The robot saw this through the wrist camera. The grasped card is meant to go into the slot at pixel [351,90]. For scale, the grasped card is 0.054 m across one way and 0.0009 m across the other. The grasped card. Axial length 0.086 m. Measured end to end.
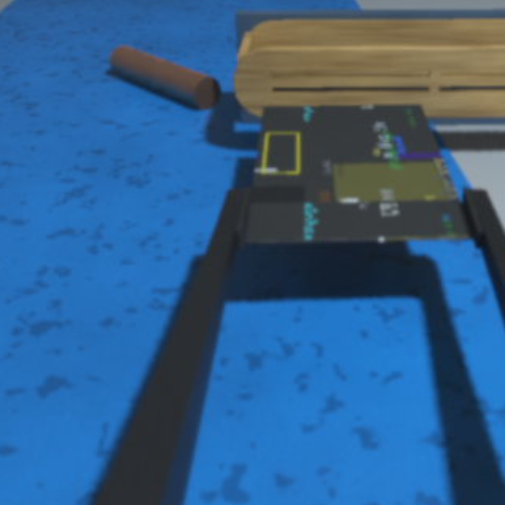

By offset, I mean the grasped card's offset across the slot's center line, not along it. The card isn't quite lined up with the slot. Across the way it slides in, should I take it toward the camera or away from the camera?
toward
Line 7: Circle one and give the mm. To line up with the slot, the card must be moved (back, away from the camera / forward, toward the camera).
Forward, toward the camera, 2 mm
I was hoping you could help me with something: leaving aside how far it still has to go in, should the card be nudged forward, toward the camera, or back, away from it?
forward
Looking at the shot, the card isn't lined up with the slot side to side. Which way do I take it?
Right
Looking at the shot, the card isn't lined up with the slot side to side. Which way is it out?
Left
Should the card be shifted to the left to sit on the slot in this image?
No
